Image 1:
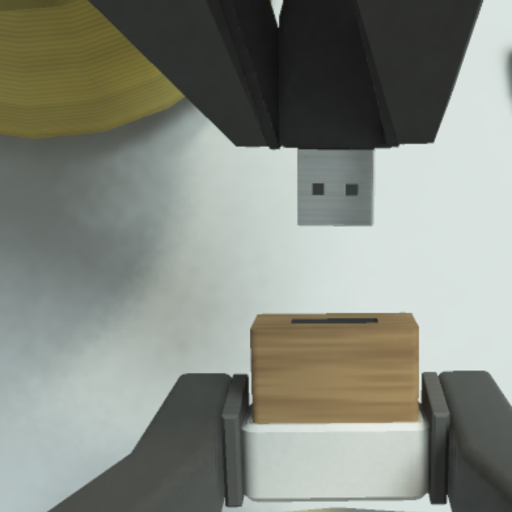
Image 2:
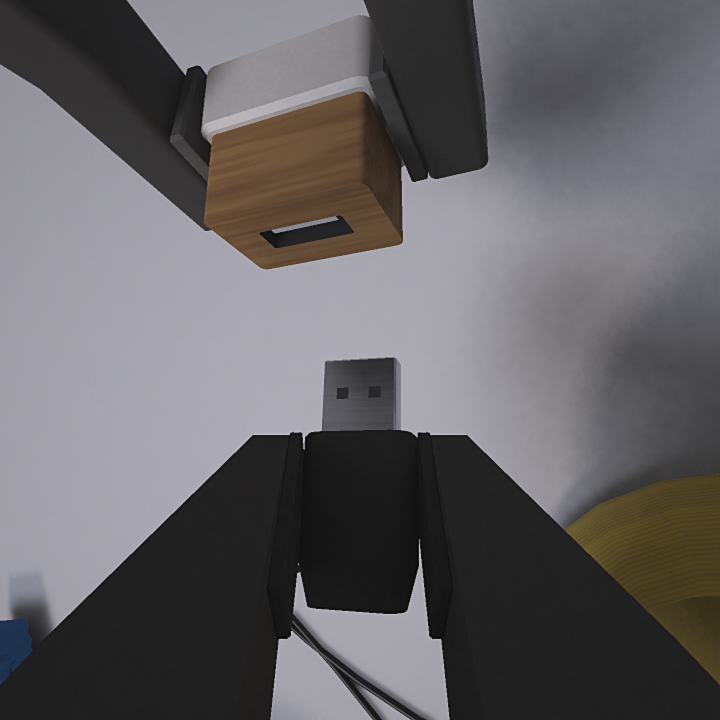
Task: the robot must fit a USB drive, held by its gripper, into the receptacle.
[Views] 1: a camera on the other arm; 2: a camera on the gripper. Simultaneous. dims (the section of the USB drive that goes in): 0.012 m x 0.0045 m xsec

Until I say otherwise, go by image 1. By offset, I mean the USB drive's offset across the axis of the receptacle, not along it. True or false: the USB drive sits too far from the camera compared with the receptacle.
True
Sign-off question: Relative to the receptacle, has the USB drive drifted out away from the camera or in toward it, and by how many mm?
Out away from the camera, 22.0 mm
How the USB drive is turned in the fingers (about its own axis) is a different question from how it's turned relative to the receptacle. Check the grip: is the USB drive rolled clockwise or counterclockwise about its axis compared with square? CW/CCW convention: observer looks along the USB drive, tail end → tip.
counterclockwise
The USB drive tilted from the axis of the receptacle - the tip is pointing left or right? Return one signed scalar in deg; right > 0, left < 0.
-1
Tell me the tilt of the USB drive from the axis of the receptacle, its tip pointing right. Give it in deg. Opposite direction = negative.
-1
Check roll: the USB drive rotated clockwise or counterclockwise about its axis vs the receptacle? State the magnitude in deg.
clockwise, 6°
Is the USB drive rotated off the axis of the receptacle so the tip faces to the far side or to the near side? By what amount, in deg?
far side, 1°
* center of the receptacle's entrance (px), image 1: (334, 320)
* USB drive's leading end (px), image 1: (336, 225)
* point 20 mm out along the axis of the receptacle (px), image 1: (333, 176)
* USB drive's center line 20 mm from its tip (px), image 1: (337, 95)
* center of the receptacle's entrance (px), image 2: (306, 232)
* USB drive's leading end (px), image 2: (363, 362)
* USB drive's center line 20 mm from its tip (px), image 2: (360, 486)
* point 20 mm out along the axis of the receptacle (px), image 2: (301, 376)
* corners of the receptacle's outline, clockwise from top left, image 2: (258, 232), (341, 214), (355, 232), (275, 248)
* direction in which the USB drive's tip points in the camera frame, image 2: [0.02, -0.96, 0.29]
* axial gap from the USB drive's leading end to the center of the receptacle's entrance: 12.1 mm
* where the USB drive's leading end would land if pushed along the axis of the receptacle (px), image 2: (363, 294)
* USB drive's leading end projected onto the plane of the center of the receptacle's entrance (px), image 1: (336, 300)
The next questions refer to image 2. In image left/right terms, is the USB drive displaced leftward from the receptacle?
No
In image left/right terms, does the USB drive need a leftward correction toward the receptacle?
Yes
